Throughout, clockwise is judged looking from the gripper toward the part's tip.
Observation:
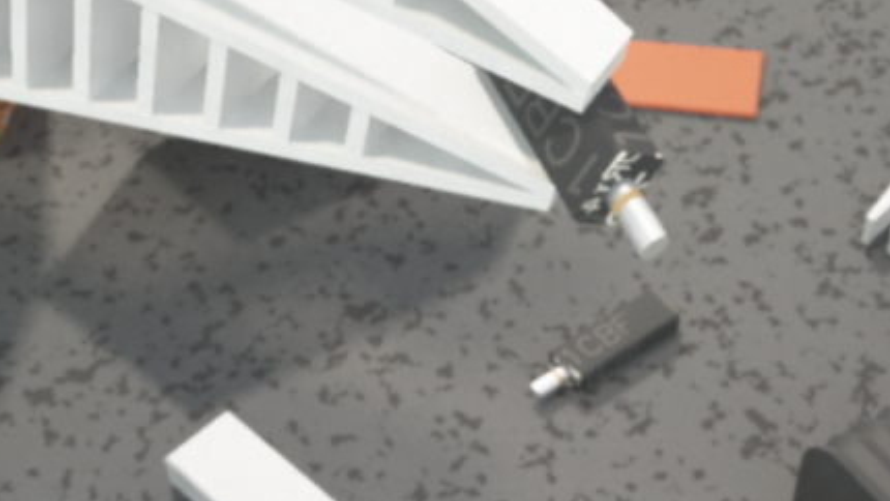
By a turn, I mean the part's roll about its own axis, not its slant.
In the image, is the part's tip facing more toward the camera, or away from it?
toward
